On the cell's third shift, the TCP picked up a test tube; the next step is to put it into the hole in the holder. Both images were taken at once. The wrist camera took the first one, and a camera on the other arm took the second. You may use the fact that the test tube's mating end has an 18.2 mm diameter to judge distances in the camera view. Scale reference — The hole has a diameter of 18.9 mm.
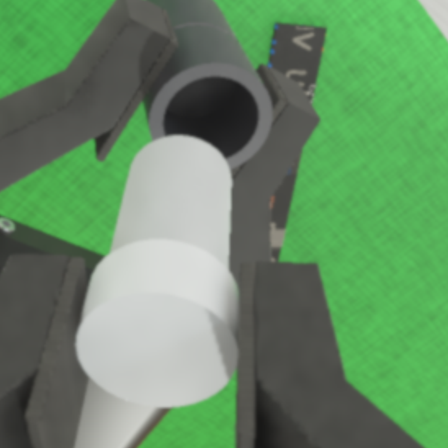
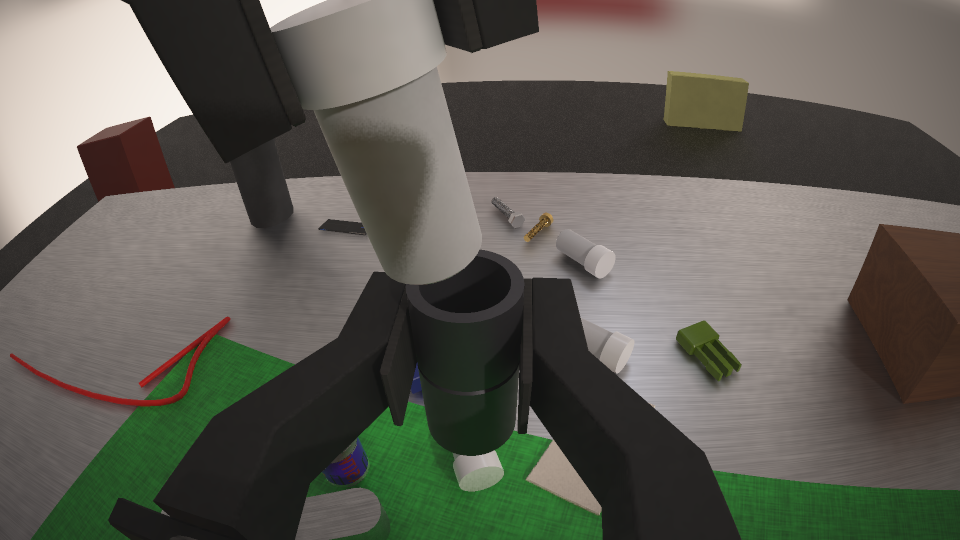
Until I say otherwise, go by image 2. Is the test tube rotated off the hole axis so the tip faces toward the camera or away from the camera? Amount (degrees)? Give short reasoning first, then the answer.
If it were straight, the test tube would be seen about 56° from end-on
It's seen about 52° from end-on
Its back end leans 56 - 52 = 4° toward the camera, so its tip points away from the camera
=> Away, 4°

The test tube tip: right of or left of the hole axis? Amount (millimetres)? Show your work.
Tip at (432, 251), hole at (464, 282)
Gap along the axis ≈ 12.9 mm
Pushed straight in, it lands at (437, 306)
Its miss has a component of 28.9 px left
Scale that way ≈ 5.06 px/mm
Offset = 28.9 / 5.06 = 5.7 mm
=> Left, 5.7 mm

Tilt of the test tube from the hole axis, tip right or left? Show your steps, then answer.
Tip at (432, 251)
30 mm back along its center line: (376, 93)
If it were straight, that would be at (418, 81)
The difference has a component of 41.4 px left
At about 6.97 px/mm, that's 41.4 / 6.97 = 5.9 mm
Its back end leans asin(5.9 / 30) = 11° that way, so its tip points right
=> Right

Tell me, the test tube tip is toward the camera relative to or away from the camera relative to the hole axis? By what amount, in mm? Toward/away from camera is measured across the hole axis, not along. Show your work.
Image 2: tip at (432, 251), hole at (464, 282)
Image 1: tip at (180, 177), hole at (211, 120)
Let g be the gap along the axis, d the offset away from image 2's camera, and s the offset to the right in image 2
s ≈ -5.7 mm
In image 2 it looks 5.7 mm out along the axis: 0.78 g + 0.62 d + 0.02 s = 5.7
In image 1 it looks 7.5 mm out along the axis: 0.49 g - 0.65 d + 0.58 s = 7.5
Solving: g = 12.9 mm, d = -6.9 mm
=> Toward, 6.9 mm
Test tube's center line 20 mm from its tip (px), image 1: (171, 244)
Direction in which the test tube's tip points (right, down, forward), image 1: [0.06, -0.60, 0.79]
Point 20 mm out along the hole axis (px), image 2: (461, 194)
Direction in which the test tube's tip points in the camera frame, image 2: [0.21, 0.72, 0.67]
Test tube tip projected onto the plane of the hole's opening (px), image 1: (171, 142)

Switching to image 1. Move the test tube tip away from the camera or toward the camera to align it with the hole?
Toward
